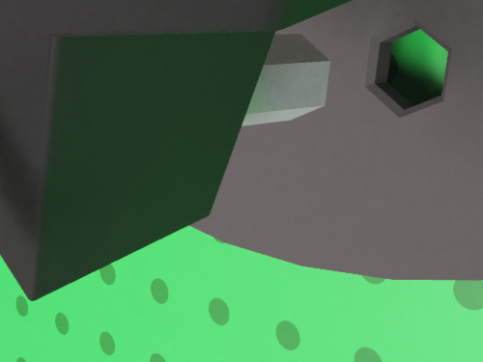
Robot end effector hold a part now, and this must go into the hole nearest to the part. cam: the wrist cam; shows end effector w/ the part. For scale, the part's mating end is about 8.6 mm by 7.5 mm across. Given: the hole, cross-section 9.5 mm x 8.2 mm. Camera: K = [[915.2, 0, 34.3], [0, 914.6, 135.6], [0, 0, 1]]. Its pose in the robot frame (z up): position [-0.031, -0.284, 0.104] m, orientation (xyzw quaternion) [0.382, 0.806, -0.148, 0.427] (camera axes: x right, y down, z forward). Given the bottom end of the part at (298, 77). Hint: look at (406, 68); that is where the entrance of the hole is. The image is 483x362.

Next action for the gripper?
It's lined up and straight, so guide it straight in.
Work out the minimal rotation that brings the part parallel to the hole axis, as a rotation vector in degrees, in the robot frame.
[0, 0, 0]
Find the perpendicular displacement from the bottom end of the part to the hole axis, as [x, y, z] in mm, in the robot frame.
[0.0, 0.0, 0.0]
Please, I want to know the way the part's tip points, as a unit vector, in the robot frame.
[0.00, 0.00, -1.00]
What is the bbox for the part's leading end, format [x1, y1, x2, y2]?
[271, 41, 328, 112]
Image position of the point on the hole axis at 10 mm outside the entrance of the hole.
(352, 72)
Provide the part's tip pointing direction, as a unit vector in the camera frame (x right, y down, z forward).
[0.80, -0.09, 0.59]
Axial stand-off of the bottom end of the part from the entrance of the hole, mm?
18.8 mm
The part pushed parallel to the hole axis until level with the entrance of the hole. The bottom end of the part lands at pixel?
(406, 68)
